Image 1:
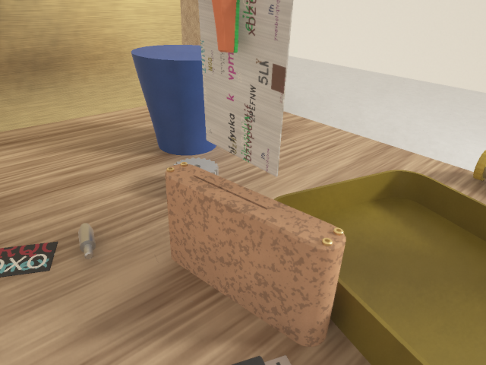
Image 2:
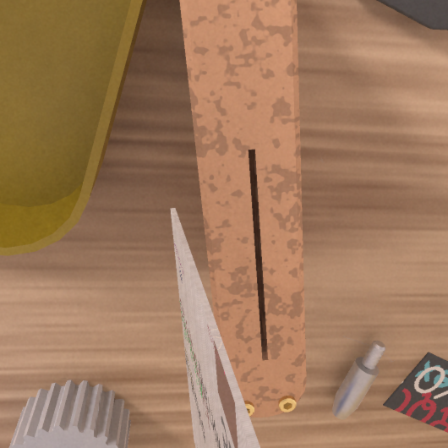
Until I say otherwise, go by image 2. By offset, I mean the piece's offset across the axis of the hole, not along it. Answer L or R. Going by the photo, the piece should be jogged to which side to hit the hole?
R
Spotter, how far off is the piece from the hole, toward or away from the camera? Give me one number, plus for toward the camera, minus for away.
-6 mm
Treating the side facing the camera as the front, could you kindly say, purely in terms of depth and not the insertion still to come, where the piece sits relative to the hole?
Behind it
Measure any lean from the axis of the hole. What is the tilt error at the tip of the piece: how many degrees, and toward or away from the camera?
6° away from the camera
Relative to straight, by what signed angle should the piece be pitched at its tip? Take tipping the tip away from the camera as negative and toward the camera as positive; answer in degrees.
+6°
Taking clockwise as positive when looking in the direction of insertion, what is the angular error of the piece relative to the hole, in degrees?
2°
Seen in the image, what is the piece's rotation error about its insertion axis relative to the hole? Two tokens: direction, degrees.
clockwise 2
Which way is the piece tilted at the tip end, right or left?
Left
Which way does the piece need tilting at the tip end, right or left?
Right
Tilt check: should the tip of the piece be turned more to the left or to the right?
right
